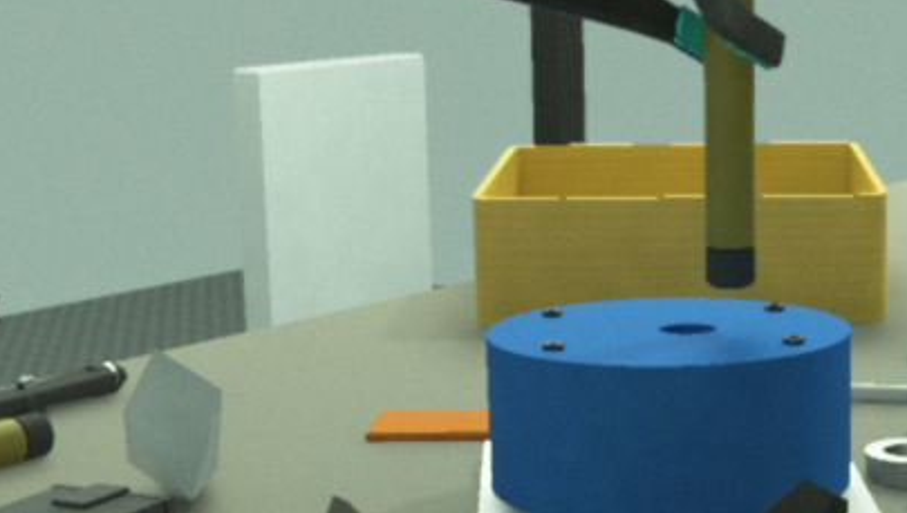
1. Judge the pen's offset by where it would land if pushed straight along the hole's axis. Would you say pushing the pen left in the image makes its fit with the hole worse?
No

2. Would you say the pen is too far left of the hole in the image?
No

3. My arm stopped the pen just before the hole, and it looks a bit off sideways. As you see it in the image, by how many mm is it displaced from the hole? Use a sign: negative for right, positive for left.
-9.5 mm
